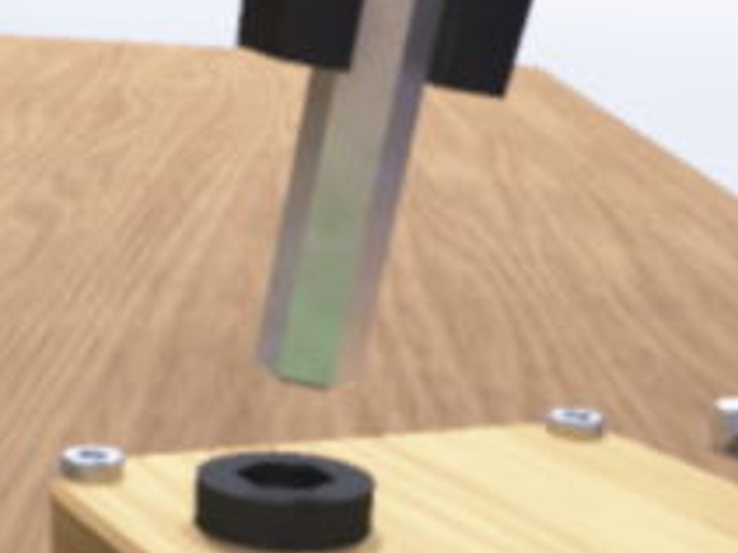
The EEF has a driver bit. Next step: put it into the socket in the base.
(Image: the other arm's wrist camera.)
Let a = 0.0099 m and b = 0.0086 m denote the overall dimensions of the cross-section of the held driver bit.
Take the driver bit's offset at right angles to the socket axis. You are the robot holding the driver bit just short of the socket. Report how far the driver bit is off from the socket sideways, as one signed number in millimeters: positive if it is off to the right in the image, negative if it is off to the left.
+1 mm
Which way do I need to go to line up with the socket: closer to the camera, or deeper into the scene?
Deeper into the scene.
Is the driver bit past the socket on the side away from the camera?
No
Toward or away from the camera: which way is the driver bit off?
Toward the camera
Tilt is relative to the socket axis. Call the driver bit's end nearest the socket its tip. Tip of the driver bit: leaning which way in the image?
Left
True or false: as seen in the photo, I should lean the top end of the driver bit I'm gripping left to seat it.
True
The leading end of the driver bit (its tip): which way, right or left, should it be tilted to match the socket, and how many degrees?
Right, 8°
